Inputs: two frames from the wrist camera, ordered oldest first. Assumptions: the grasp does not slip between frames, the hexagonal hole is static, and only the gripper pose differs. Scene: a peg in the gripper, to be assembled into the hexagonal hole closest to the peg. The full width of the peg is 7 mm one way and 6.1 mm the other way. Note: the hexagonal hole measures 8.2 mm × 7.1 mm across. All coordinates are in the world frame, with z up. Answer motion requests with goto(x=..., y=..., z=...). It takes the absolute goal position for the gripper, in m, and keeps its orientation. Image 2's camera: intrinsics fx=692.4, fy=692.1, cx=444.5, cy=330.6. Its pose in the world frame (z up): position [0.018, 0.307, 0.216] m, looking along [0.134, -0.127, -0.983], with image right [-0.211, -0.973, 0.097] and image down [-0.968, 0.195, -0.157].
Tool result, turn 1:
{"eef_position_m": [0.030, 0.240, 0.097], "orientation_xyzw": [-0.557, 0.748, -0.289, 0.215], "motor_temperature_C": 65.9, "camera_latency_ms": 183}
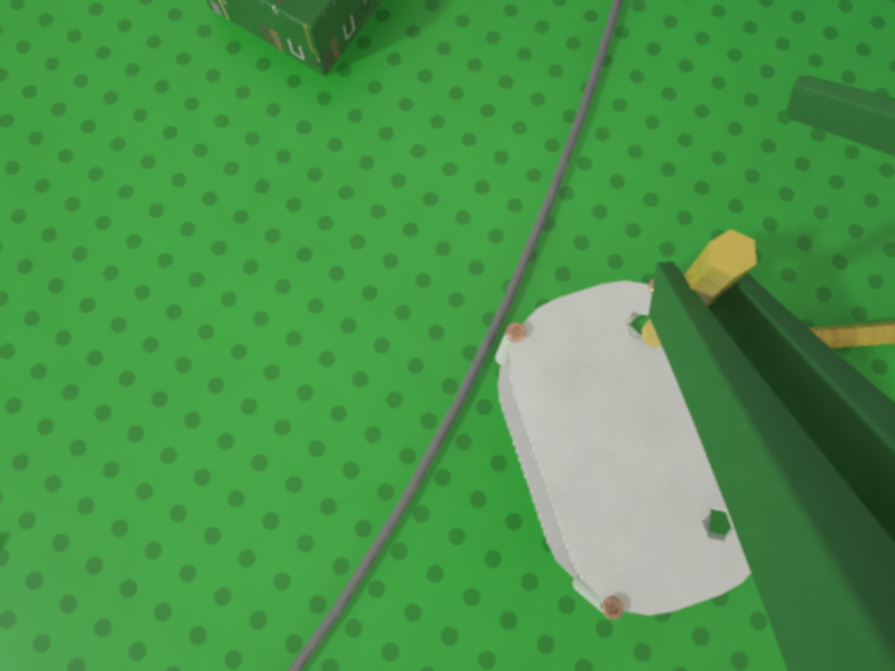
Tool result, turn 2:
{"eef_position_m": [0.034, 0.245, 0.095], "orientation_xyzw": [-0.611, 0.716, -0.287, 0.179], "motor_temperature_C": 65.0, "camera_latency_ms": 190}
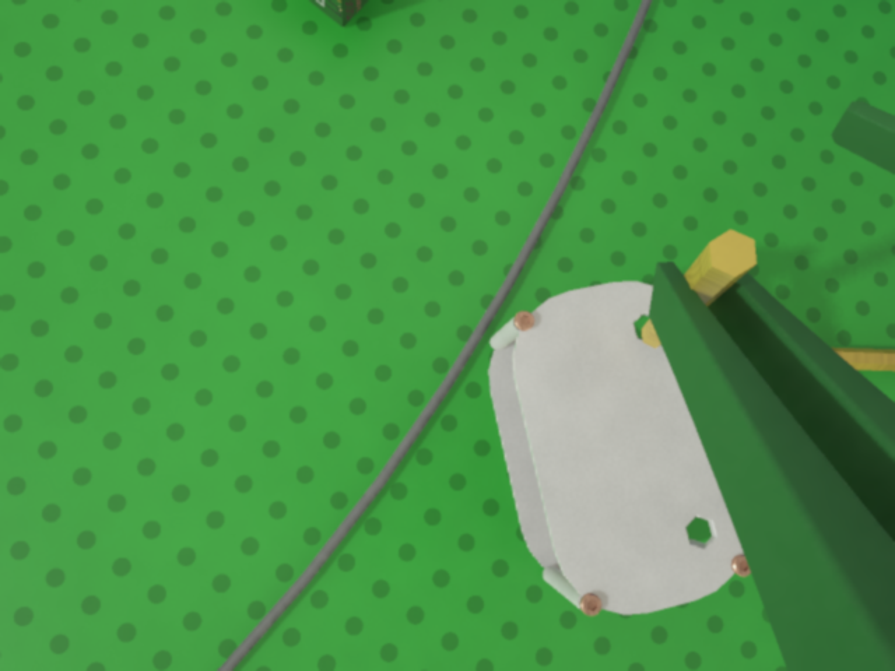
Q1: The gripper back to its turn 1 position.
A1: goto(x=0.030, y=0.240, z=0.097)
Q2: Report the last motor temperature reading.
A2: 65.0 C
